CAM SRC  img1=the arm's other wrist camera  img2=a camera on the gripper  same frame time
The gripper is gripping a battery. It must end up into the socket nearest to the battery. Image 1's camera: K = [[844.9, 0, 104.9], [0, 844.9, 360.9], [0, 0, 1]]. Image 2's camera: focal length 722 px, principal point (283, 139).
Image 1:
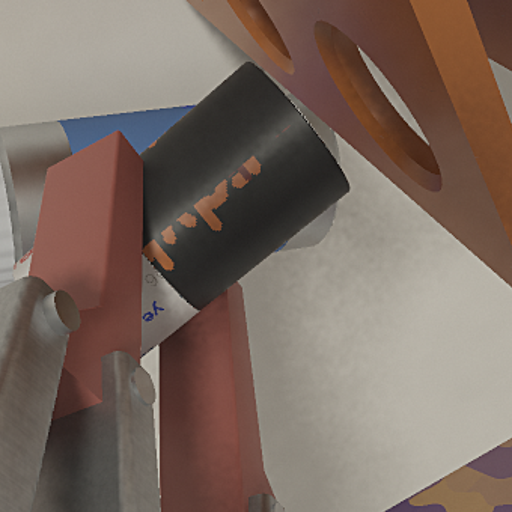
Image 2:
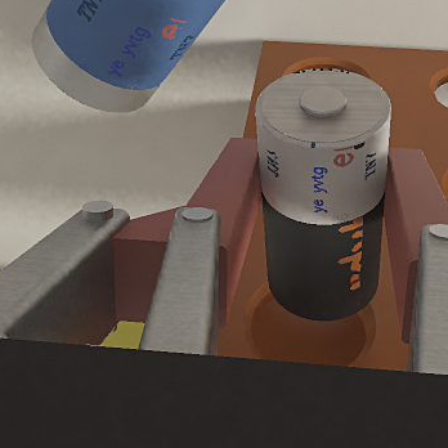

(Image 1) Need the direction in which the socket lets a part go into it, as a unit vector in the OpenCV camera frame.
[0.79, -0.58, -0.20]

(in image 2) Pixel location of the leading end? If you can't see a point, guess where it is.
(323, 276)

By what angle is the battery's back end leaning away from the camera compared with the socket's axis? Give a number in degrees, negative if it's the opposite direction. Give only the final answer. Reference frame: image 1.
1

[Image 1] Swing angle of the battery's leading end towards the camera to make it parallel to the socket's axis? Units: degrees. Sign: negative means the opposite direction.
-1

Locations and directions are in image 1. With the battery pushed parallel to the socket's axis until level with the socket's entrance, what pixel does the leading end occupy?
(353, 83)

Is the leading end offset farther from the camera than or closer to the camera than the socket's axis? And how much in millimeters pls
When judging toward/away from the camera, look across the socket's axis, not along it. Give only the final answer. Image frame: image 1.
Farther, 2.6 mm

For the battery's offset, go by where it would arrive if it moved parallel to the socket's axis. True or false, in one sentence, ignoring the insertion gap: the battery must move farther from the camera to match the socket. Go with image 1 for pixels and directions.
False, it must not move farther from the camera.

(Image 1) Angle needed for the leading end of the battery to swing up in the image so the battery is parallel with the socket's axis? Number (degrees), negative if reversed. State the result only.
-2

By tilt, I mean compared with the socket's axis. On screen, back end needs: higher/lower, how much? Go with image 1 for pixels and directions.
Higher, 2°

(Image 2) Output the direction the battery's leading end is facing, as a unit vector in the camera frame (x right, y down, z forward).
[0.03, 0.78, 0.62]

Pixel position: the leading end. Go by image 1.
(299, 125)

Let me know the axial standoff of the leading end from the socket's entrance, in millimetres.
10.1 mm

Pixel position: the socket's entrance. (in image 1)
(376, 108)

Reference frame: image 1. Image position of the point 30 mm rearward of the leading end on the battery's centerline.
(153, 248)

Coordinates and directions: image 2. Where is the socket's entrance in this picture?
(309, 320)

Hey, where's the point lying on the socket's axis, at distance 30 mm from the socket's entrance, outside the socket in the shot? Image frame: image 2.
(314, 232)

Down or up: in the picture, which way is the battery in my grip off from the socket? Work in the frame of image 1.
up

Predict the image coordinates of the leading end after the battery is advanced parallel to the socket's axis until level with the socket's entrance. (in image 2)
(321, 304)

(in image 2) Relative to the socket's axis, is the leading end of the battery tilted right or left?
Right

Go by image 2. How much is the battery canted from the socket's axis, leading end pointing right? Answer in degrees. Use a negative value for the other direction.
3
